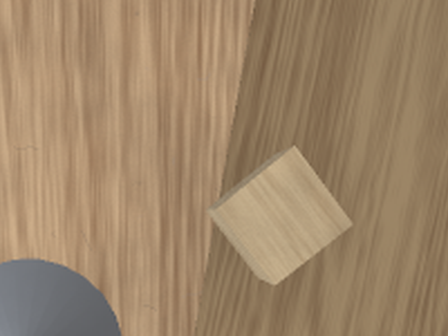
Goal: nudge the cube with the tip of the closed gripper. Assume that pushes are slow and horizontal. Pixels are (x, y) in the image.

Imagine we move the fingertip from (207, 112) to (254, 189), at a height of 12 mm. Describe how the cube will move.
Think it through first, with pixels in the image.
In the image, it goes mostly down.
The center of mass is at (274, 216).
The push's line passes through the center of mass.
Pushing down, through the center of mass, slides it with almost no turn.
Answer: It slides along with almost no turn.
